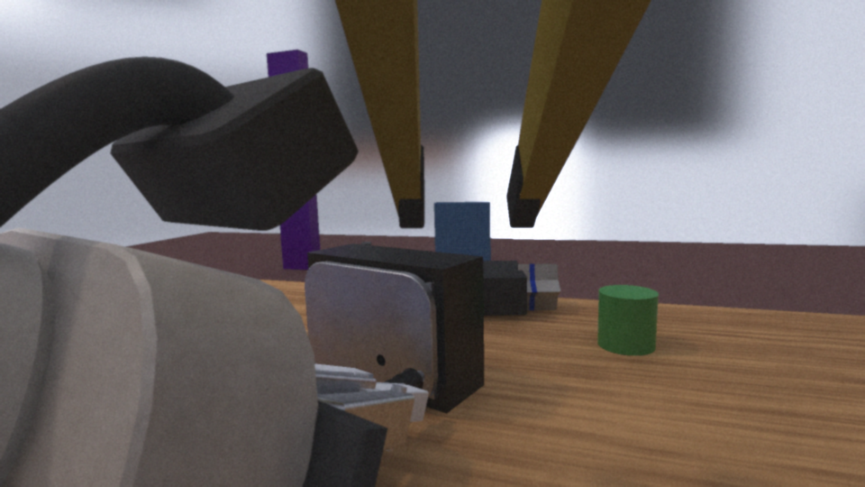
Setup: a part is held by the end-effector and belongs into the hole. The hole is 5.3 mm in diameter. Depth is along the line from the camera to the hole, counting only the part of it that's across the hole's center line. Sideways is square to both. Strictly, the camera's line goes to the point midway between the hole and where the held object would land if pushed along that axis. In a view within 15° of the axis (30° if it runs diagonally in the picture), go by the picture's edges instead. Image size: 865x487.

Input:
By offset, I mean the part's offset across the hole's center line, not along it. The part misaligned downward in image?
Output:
Yes

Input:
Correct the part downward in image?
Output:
No

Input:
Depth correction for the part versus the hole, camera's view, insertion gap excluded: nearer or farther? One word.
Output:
farther

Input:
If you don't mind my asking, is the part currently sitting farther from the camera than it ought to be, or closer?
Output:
closer

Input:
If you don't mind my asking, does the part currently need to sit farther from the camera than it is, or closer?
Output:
farther
